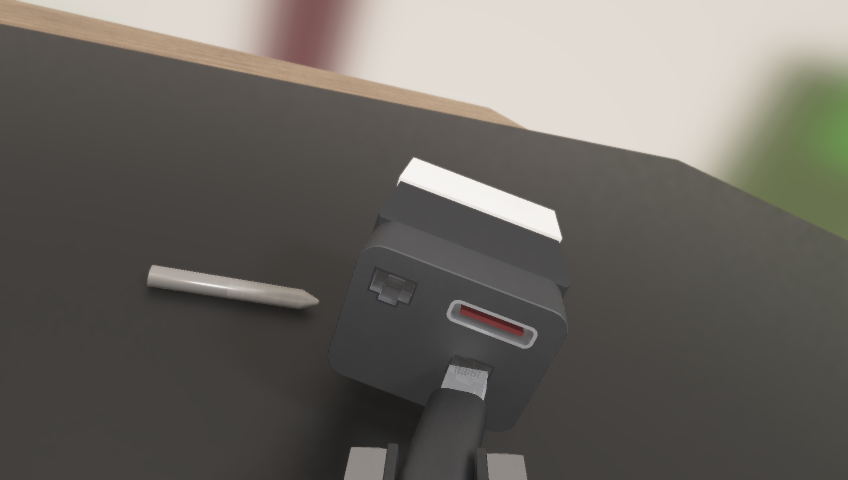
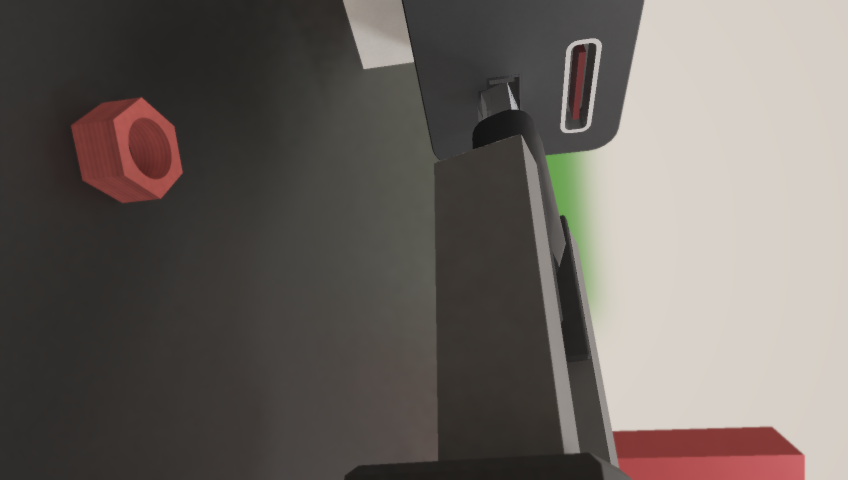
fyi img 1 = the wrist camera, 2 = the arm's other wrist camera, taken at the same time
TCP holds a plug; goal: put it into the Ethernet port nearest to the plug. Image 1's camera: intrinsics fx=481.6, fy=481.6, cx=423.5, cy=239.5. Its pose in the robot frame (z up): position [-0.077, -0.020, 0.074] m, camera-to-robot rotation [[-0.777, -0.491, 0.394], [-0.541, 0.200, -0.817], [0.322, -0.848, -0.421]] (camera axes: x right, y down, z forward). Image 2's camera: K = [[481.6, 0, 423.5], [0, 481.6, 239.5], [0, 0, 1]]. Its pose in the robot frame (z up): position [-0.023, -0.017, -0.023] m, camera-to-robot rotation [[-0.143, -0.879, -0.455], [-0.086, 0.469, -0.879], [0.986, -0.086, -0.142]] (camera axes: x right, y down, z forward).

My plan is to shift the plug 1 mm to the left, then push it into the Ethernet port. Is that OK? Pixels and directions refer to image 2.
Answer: No. That move goes the wrong way. Swing the plug's rear end 7° further from the camera, pivoting on its tip. Roll it 18° clockwise, as seen from its rear end. Move the plug 1 mm to the right. Then guide it straight in.
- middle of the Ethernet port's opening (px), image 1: (469, 369)
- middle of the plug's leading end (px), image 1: (468, 376)
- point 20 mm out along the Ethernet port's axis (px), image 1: (464, 416)
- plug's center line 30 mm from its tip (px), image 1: (445, 449)
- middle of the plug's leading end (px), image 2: (502, 106)
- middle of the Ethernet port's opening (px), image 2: (505, 99)
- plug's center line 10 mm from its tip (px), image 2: (505, 129)
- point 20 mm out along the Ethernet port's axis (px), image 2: (512, 156)
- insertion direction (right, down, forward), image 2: [0.02, -0.80, 0.59]
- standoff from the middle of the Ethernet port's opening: 2 mm
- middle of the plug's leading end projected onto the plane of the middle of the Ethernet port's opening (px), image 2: (501, 99)
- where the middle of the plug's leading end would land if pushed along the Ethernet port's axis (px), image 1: (468, 371)

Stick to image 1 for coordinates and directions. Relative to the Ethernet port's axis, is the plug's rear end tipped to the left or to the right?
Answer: left

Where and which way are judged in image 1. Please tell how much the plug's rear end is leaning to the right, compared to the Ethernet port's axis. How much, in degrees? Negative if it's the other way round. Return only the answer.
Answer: -7
